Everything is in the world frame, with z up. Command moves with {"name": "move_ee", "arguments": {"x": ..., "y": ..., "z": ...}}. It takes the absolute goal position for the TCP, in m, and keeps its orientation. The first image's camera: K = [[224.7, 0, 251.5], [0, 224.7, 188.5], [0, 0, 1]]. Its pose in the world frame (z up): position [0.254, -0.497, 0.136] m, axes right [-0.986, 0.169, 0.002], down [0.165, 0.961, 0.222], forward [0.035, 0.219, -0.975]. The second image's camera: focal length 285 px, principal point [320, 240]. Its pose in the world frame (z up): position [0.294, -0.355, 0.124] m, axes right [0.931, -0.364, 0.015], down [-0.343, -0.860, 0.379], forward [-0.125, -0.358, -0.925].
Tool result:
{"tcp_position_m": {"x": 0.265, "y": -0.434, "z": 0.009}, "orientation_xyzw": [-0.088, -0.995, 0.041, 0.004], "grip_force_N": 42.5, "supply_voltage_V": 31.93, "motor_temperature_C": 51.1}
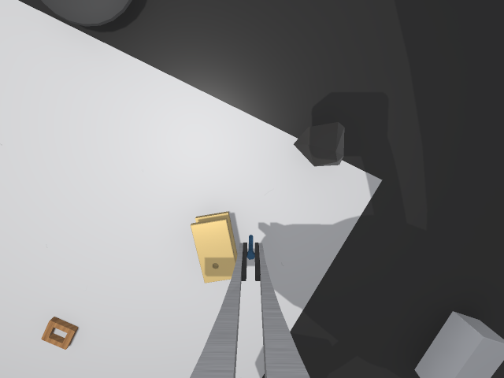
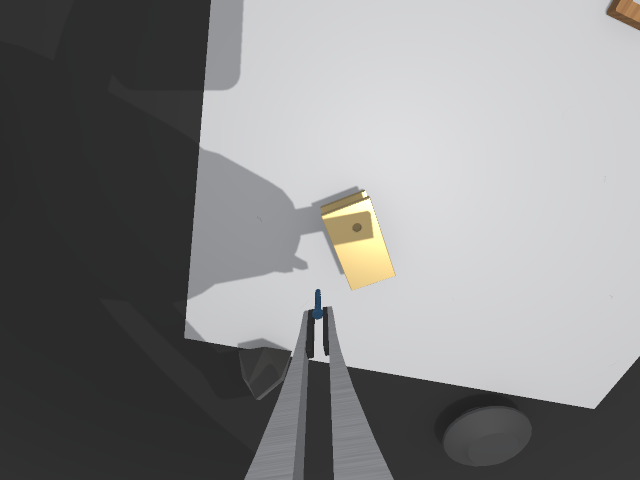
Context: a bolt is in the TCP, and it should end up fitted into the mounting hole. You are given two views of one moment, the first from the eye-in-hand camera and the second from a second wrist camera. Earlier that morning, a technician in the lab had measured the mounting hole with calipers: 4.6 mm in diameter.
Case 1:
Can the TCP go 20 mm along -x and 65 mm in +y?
{"name": "move_ee", "arguments": {"x": 0.245, "y": -0.369, "z": 0.009}}
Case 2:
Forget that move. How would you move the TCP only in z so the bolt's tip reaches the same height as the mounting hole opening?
{"name": "move_ee", "arguments": {"x": 0.265, "y": -0.434, "z": 0.001}}
